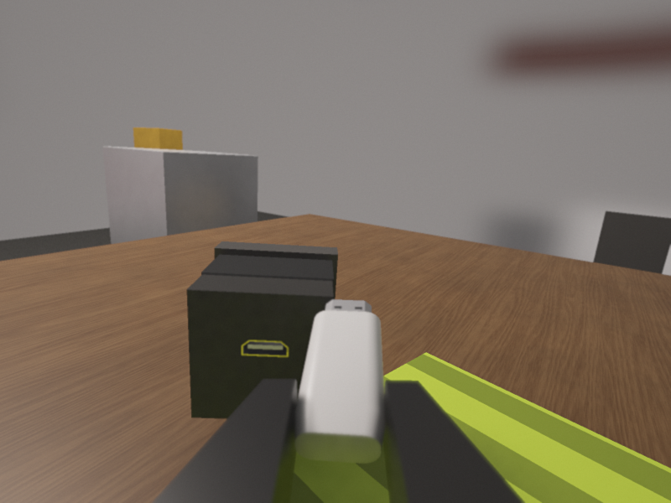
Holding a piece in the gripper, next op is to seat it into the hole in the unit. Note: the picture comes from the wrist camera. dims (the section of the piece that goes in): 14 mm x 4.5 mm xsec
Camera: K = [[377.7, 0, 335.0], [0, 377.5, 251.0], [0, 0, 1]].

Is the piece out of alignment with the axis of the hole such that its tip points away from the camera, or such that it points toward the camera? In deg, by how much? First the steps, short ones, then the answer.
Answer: Tip at (348, 305)
30 mm back along its center line: (343, 377)
If it were straight, that would be at (357, 355)
The difference has a component of 24.8 px away from the camera
At about 3.78 px/mm, that's 24.8 / 3.78 = 6.6 mm
Its rear end leans asin(6.6 / 30) = 13° that way, so its tip points toward the camera
Answer: toward, 13 deg
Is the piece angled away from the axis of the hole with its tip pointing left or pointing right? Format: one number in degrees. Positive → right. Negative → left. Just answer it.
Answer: 5
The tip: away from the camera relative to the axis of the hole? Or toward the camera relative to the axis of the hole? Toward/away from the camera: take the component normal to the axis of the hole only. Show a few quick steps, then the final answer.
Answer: Tip at (348, 305), hole at (264, 348)
Gap along the axis ≈ 1.3 mm
Pushed straight in, it lands at (348, 304)
Its miss has a component of 51.3 px toward the camera
Scale that way ≈ 2.89 px/mm
Offset = 51.3 / 2.89 = 17.8 mm
Answer: toward
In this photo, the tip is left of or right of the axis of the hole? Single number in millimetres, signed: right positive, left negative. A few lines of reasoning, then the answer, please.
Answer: Tip at (348, 305), hole at (264, 348)
Gap along the axis ≈ 1.3 mm
Pushed straight in, it lands at (348, 304)
Its miss has a component of 78.8 px right
Scale that way ≈ 3.15 px/mm
Offset = 78.8 / 3.15 = 25.0 mm
Answer: 25.0
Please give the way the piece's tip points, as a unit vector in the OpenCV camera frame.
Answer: [0.08, -0.45, 0.89]
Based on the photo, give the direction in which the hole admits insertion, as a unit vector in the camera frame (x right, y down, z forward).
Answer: [-0.03, -0.25, 0.97]
